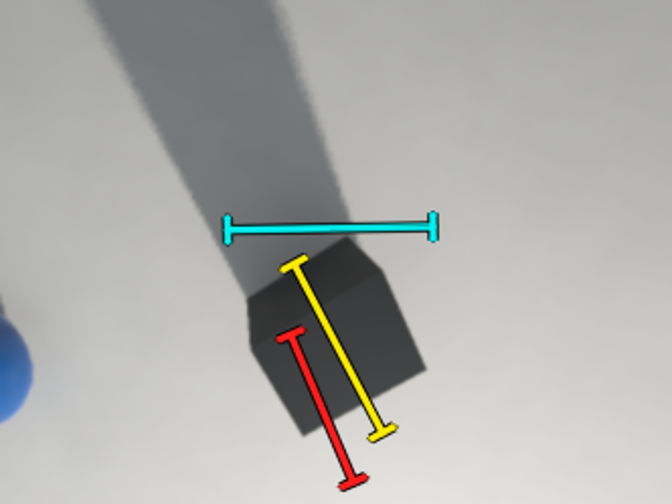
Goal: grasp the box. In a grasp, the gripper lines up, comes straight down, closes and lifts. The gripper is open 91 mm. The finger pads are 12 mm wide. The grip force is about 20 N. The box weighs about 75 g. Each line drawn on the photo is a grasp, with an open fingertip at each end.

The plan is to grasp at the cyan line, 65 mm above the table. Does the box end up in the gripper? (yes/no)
no
